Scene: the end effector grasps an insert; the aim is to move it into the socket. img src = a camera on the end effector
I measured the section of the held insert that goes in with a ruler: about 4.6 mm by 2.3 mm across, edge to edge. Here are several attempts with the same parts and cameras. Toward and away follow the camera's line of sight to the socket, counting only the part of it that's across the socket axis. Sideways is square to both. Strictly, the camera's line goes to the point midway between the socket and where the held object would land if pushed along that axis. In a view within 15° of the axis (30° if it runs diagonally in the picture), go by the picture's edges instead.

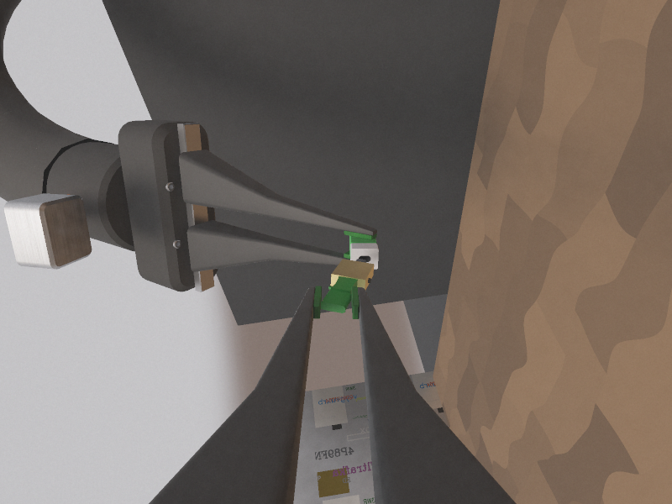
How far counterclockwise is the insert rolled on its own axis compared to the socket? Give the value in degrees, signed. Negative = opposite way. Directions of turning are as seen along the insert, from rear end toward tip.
-3
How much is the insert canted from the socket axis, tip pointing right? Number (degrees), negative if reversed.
16
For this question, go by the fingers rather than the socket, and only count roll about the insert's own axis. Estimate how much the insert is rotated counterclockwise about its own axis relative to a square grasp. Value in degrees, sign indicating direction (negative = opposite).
-3

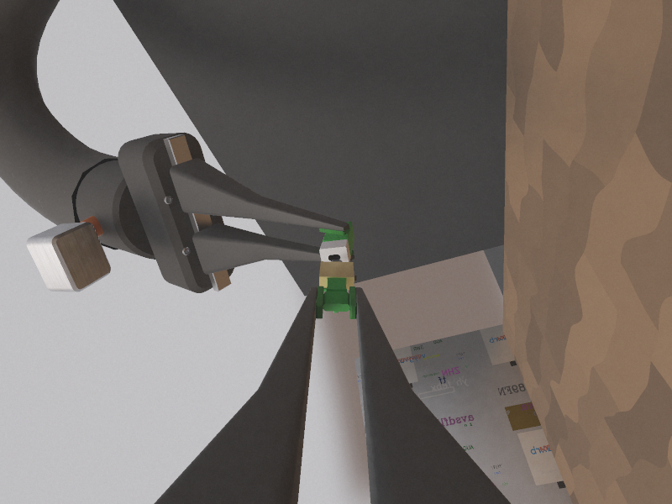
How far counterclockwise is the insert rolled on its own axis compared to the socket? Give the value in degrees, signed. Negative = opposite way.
-11
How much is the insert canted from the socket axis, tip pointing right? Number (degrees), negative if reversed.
-5
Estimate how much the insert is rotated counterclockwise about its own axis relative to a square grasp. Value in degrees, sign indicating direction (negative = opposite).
-1

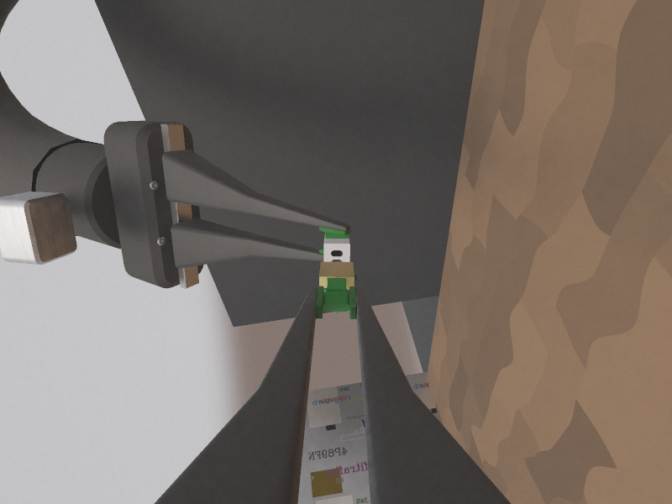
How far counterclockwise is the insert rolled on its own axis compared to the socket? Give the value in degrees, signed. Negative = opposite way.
0
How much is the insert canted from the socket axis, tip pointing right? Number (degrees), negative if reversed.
0
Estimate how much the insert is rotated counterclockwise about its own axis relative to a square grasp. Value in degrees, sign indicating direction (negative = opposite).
0

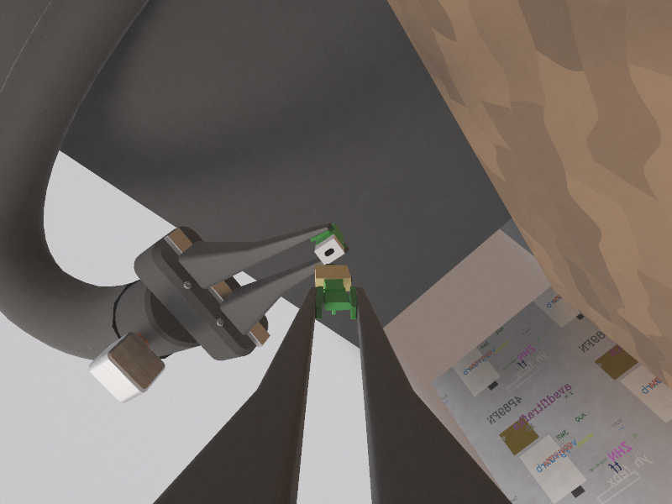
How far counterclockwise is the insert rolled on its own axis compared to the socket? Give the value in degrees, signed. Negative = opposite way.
-36
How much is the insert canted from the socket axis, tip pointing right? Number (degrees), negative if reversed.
-4
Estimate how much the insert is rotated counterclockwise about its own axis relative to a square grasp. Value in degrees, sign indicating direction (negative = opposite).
0

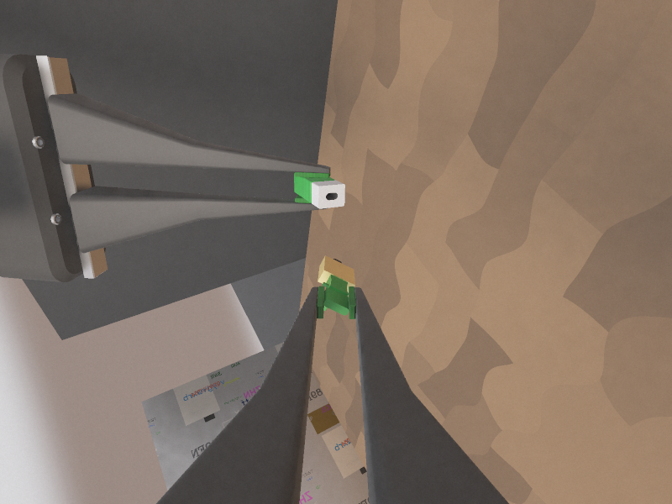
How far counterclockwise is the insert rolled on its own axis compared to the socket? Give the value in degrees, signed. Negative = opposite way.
-27
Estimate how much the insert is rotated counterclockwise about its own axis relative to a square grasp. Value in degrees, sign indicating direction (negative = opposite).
-27

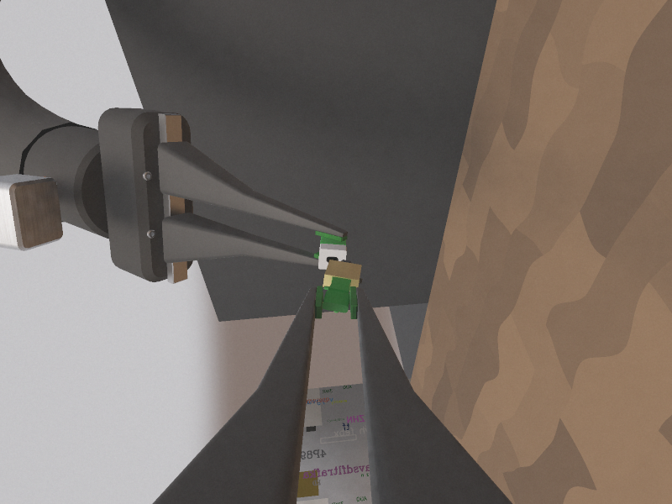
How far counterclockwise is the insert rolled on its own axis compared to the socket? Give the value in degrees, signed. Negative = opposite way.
-3
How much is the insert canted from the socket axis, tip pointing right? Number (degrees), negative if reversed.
6
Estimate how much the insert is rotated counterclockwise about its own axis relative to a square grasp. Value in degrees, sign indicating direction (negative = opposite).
-7
